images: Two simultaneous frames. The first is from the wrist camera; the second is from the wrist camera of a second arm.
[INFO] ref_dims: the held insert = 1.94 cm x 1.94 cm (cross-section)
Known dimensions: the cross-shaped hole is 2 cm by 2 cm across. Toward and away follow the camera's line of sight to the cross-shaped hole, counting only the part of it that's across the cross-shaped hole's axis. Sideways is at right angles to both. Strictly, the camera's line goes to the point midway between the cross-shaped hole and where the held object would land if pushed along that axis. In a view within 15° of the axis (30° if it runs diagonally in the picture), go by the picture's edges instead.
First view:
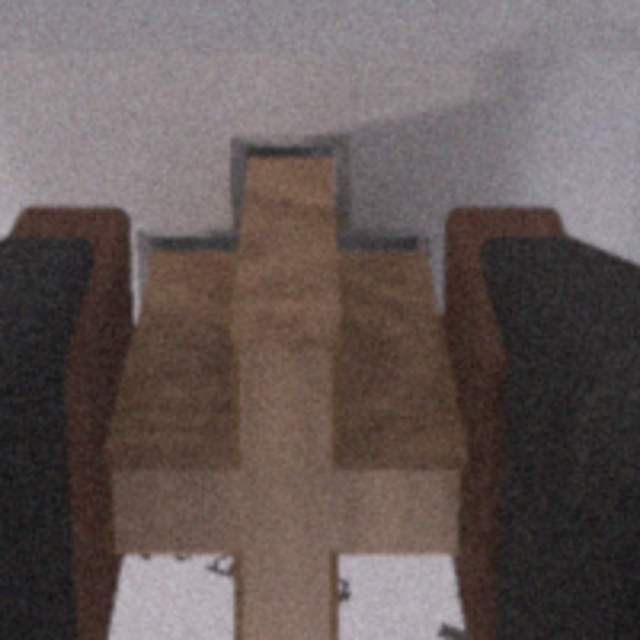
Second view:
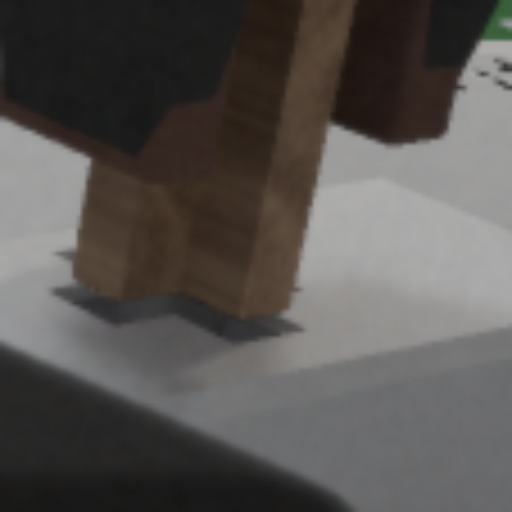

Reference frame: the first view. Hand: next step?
It's lined up and straight, so slide it straight in.
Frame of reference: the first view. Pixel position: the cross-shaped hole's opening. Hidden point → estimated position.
(290, 284)
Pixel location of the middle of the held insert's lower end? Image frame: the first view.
(290, 287)
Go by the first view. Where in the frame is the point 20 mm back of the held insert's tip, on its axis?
(288, 396)
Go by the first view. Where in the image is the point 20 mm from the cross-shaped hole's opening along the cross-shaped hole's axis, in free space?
(289, 390)
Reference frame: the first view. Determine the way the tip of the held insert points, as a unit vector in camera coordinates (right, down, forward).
[0.02, -0.35, 0.94]
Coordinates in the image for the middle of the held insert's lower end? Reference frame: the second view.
(178, 279)
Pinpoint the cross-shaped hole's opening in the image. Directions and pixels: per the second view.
(175, 290)
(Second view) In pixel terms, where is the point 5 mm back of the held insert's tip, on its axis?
(189, 225)
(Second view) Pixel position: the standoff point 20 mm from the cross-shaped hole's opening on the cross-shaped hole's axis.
(217, 71)
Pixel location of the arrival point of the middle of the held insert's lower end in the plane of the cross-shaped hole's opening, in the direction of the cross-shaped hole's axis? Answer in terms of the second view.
(176, 290)
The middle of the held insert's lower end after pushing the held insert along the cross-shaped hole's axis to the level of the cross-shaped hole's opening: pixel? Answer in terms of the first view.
(290, 282)
